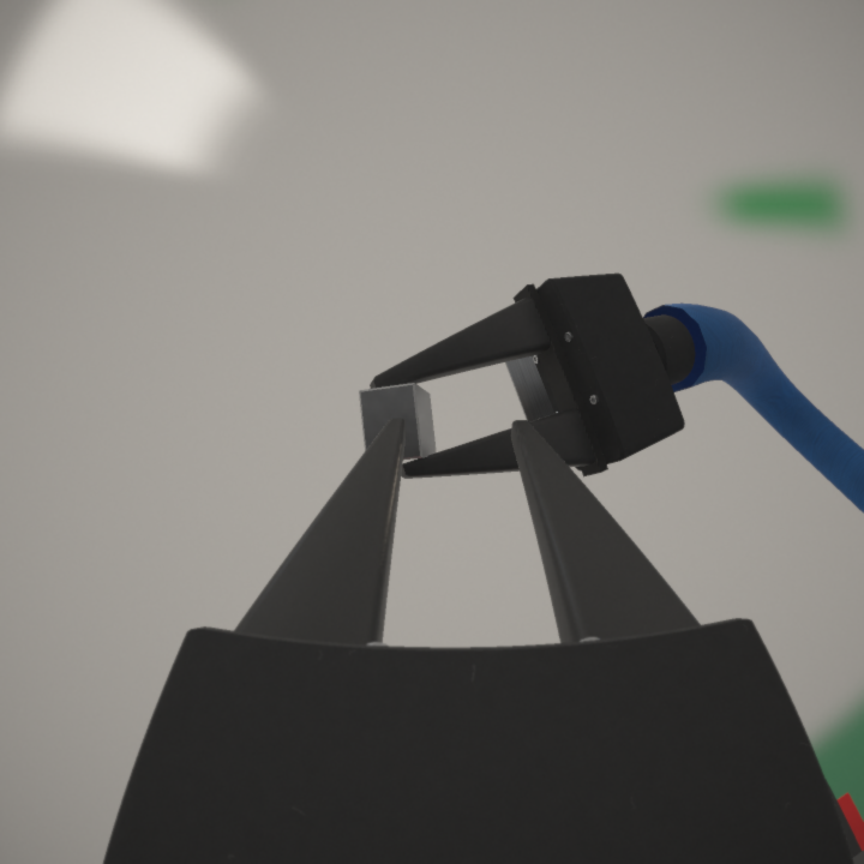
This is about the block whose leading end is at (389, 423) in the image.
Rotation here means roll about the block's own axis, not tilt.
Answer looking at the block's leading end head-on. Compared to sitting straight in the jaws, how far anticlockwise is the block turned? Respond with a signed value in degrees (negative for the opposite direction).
-14
